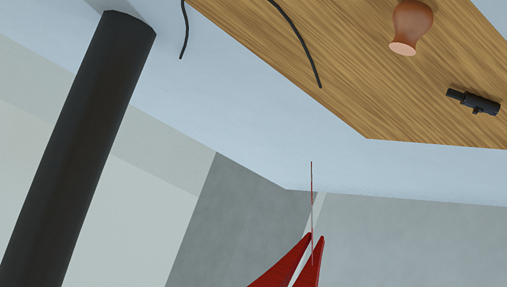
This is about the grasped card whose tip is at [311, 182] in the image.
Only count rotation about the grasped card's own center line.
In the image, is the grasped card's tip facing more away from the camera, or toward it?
Toward
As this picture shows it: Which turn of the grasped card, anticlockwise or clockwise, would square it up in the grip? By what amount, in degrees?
25° clockwise
